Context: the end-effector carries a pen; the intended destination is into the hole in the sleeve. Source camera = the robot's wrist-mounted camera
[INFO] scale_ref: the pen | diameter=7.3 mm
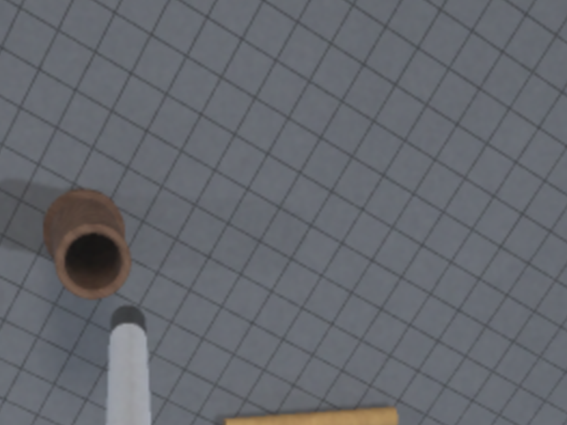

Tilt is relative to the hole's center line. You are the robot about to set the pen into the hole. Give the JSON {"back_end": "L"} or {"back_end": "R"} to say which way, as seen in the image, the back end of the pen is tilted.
{"back_end": "L"}

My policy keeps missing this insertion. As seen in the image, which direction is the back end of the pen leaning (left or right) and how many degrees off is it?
Left, 6 degrees

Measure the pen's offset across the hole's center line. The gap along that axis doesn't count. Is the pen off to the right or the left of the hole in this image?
The right

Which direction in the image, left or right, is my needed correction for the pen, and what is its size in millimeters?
Left, 3 mm

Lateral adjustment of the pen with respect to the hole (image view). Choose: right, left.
Left

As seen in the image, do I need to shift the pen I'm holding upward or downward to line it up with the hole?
downward

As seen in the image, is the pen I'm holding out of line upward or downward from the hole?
upward

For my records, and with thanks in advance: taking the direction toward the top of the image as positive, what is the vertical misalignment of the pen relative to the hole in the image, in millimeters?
+2 mm

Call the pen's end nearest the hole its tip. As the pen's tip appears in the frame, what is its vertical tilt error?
Tip tilted up

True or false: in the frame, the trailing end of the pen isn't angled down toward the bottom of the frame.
False

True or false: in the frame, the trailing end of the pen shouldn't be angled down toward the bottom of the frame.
True
